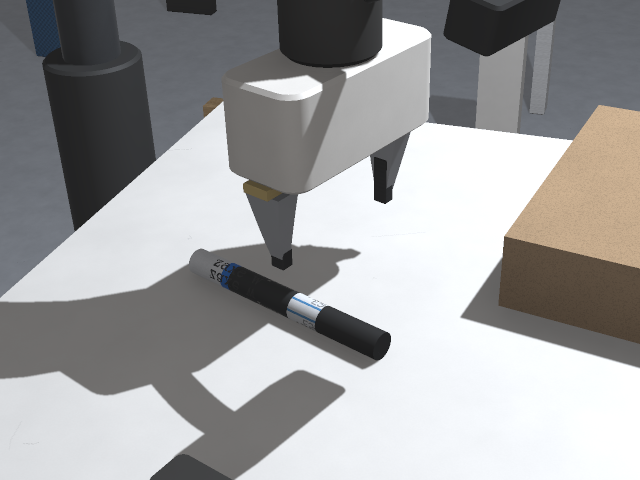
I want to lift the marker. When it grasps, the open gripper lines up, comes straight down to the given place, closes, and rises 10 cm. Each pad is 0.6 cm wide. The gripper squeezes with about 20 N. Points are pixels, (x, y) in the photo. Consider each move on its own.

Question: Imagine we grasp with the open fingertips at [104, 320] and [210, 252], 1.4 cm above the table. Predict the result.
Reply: A finger catches its edge, and pushes it aside.

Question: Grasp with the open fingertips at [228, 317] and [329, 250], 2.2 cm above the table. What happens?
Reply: The fingers miss it, and close on air.

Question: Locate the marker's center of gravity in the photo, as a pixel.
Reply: [284, 300]

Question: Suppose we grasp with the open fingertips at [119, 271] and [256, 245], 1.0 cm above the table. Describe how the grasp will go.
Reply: A finger catches its edge, and pushes it aside.

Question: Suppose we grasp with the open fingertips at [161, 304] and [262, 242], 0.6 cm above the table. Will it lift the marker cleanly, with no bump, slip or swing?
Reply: Yes

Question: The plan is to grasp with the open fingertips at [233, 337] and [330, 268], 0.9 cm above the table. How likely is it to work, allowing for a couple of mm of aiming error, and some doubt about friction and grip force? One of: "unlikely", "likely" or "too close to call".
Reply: too close to call
